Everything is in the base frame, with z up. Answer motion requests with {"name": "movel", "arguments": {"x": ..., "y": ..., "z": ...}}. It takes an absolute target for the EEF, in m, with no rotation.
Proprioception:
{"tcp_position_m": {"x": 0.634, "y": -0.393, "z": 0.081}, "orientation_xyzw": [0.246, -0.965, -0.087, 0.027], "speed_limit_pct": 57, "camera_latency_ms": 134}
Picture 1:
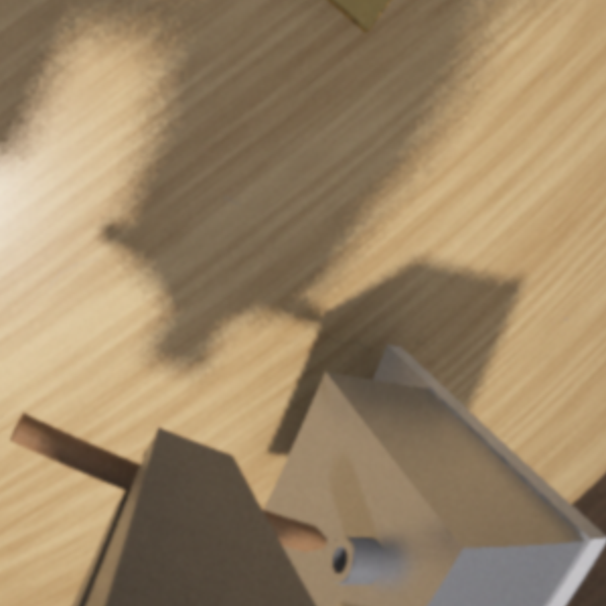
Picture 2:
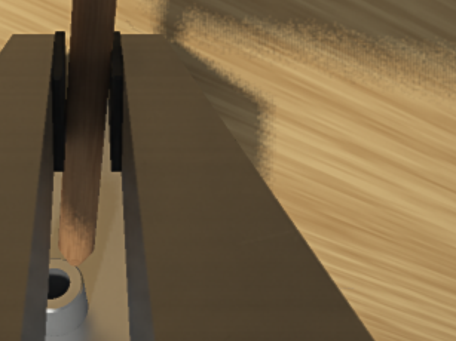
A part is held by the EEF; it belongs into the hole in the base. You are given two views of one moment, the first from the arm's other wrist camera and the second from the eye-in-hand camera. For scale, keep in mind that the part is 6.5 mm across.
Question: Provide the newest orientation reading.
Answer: [0.246, -0.965, -0.087, 0.027]
